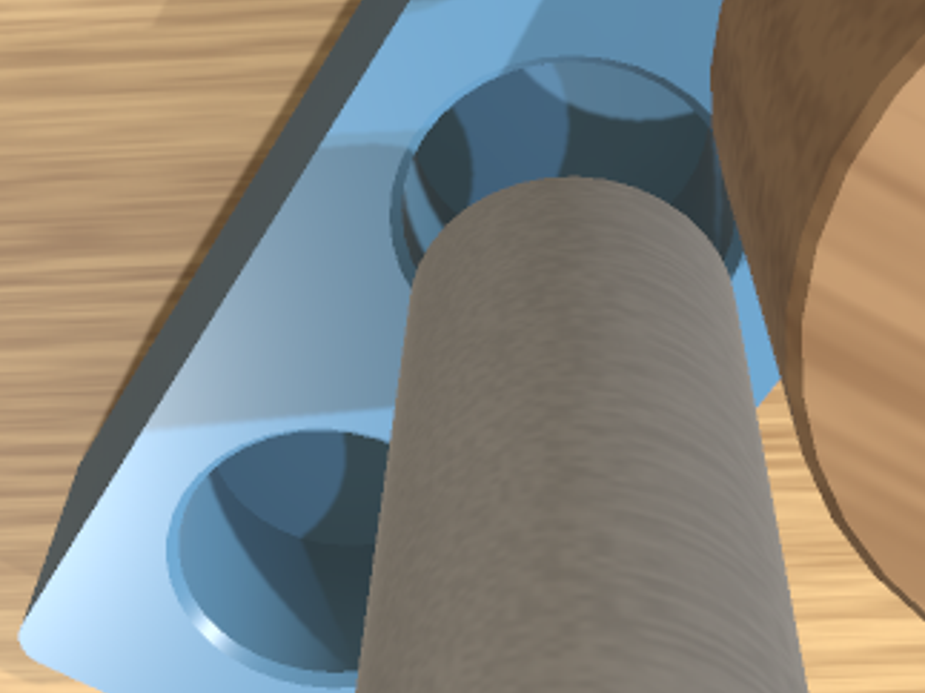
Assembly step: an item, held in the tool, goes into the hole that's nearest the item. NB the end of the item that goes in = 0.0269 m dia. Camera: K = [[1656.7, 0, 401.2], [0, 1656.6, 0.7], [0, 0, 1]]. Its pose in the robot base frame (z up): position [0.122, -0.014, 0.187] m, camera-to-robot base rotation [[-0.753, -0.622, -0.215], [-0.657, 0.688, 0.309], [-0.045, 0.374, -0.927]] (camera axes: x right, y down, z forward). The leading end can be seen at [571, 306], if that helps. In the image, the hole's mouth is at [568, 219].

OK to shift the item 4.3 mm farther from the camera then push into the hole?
Not yet. That move goes the wrong way. Tilt the item's rear end 2 degrees right, pivoting on its leading end. Move the item 4.3 mm closer to the camera. Then push it straight in.
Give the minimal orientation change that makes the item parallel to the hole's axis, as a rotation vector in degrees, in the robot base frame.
[2, -1, 0]
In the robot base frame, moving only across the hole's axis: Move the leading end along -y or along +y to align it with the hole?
-y
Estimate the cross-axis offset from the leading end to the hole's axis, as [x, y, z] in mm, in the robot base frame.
[2.9, -3.2, 0.0]
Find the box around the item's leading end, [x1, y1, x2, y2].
[435, 186, 709, 418]
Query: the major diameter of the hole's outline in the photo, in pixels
336 px
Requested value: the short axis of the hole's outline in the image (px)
292 px
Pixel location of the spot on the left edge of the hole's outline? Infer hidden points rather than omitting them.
[402, 233]
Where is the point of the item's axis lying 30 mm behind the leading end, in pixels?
[576, 556]
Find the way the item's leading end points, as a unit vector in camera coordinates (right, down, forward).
[0.08, -0.39, 0.92]
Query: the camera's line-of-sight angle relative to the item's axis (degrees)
33 degrees
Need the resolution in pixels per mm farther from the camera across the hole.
10.1
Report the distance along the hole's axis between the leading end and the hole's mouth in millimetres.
7.0 mm
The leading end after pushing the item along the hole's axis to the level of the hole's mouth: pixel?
[567, 262]
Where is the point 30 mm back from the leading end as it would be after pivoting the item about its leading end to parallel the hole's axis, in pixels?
[593, 550]
